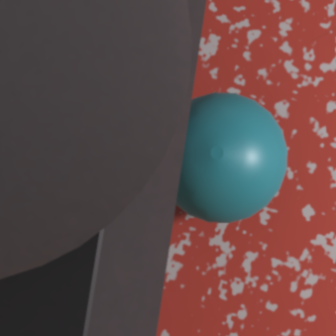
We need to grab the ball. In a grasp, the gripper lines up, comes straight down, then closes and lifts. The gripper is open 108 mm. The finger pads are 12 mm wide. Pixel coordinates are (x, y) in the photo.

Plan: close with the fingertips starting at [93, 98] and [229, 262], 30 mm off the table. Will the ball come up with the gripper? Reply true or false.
false
